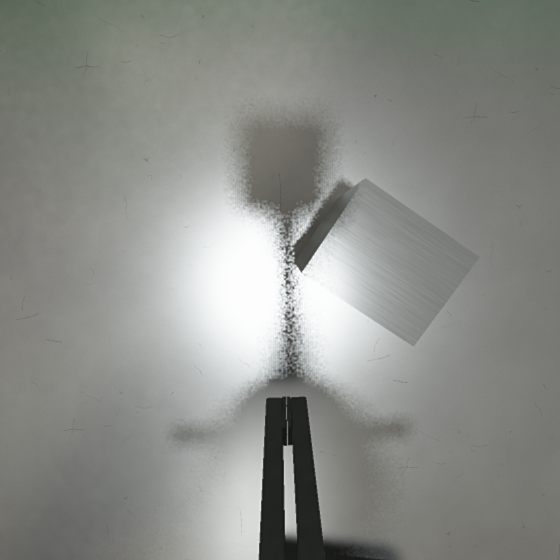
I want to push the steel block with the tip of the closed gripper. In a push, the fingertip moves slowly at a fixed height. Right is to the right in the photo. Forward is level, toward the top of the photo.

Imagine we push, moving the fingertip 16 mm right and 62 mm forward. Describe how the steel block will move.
It slides, and turns clockwise by about 20° (seen from above).
